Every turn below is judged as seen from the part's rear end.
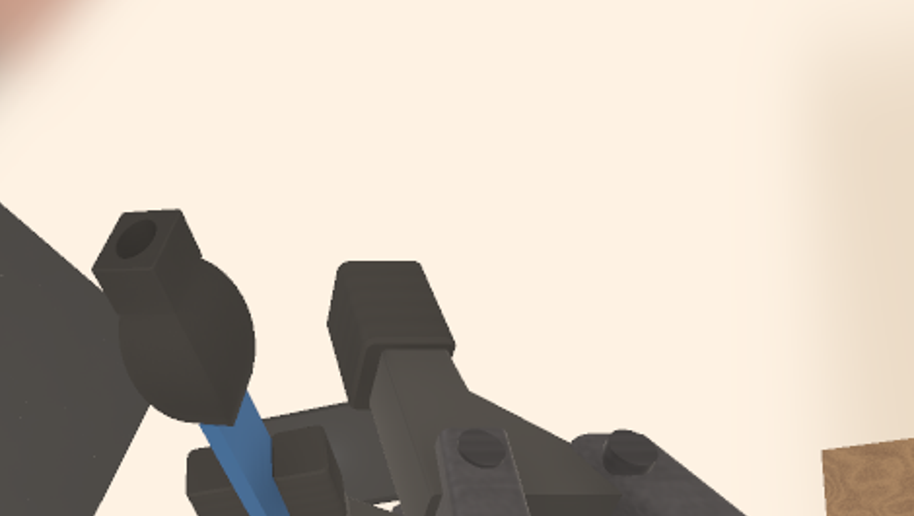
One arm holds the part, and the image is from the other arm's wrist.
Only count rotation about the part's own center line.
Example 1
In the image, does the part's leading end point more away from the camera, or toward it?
toward

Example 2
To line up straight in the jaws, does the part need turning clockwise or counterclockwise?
clockwise
